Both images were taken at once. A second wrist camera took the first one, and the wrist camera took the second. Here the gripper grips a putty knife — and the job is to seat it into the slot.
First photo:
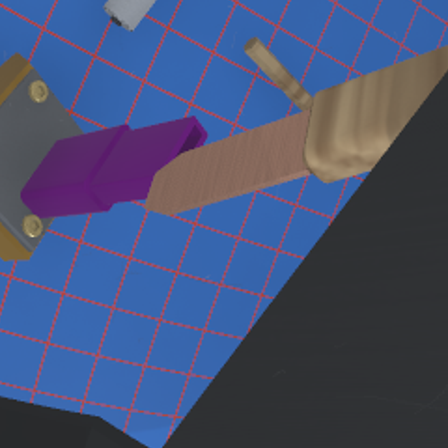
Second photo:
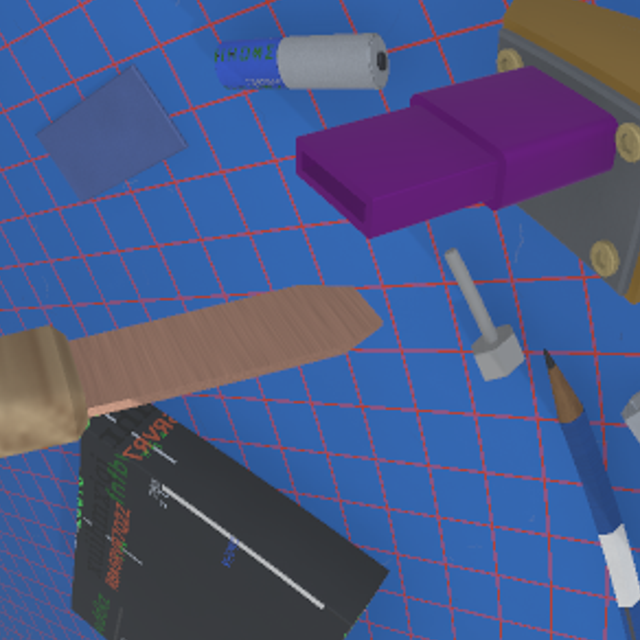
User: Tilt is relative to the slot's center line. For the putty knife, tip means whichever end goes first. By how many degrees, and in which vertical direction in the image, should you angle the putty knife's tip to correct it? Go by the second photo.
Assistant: 3.3° up

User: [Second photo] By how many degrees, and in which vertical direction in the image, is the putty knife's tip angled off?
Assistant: 3.3° down

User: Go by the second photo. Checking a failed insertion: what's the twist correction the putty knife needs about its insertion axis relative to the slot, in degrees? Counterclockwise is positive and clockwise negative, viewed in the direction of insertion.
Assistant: -7.1°

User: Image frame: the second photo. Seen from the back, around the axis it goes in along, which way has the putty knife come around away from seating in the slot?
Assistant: Counterclockwise

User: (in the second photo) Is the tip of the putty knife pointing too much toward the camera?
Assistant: Yes

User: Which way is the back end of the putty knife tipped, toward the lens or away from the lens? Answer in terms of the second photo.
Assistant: Away from the lens

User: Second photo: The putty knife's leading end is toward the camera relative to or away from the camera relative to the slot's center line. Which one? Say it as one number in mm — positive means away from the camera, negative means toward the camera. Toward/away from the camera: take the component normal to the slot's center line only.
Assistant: -11.0
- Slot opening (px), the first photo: (184, 154)
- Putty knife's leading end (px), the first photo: (150, 191)
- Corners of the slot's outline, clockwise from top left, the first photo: (194, 124), (202, 134), (173, 185), (164, 175)
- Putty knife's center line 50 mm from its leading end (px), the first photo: (331, 133)
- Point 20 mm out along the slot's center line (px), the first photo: (241, 143)
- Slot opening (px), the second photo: (331, 185)
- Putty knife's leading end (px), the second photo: (367, 305)
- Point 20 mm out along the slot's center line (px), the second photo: (229, 215)
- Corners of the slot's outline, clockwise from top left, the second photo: (301, 150), (365, 204), (364, 224), (301, 169)
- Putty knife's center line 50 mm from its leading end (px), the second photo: (49, 383)
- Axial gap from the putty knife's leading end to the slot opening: 6.6 mm
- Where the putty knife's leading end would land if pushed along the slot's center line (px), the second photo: (401, 293)
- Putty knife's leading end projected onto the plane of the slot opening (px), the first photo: (132, 193)
